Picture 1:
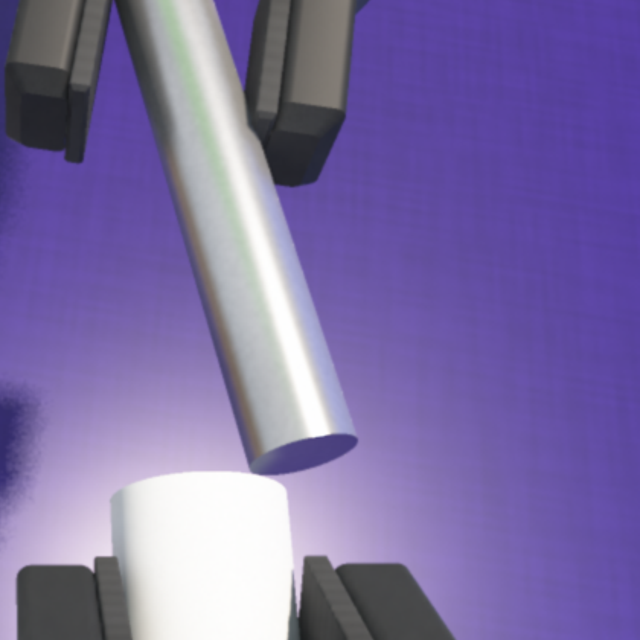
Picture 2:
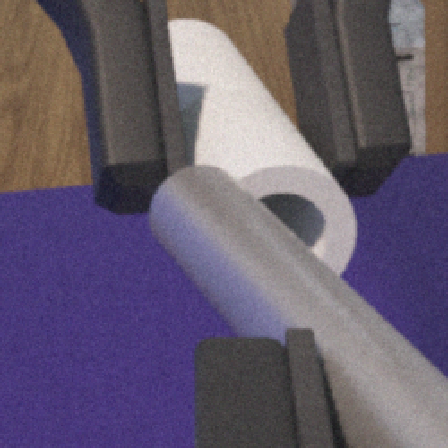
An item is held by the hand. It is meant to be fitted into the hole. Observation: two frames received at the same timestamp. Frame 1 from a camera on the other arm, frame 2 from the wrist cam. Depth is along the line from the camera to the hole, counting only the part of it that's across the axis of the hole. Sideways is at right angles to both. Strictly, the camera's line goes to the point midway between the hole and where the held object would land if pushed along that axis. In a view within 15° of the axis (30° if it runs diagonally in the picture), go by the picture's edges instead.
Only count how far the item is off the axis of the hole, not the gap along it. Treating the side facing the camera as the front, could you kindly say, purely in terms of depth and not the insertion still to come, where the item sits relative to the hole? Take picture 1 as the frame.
In front of it
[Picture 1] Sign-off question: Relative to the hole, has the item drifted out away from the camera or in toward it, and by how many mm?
In toward the camera, 3.0 mm
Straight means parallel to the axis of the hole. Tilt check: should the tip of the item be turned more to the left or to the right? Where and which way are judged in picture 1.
left
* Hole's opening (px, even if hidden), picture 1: [197, 499]
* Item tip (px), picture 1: [303, 455]
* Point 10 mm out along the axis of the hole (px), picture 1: [190, 402]
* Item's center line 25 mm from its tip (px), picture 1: [232, 227]
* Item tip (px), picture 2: [196, 211]
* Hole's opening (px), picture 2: [278, 239]
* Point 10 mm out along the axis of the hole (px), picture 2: [303, 281]
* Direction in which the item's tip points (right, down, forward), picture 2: [-0.35, -0.35, 0.87]
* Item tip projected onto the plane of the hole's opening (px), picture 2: [191, 201]
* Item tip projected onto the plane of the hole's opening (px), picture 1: [306, 482]
